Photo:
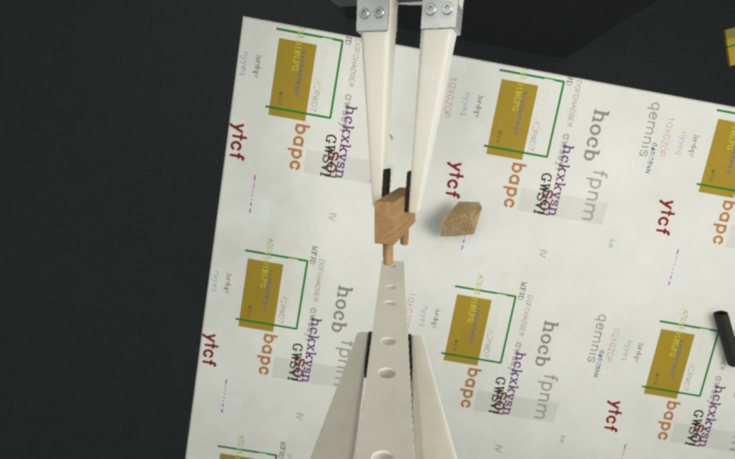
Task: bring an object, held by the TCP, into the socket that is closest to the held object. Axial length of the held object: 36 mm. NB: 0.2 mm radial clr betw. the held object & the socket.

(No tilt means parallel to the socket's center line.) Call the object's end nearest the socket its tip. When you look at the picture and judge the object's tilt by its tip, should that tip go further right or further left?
The tip should go further left.
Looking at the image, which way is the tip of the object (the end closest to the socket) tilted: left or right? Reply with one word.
right
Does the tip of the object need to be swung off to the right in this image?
No.
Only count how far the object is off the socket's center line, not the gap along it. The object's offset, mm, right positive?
3 mm
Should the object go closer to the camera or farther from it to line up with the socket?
Farther
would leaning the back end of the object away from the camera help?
yes
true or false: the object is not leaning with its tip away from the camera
false
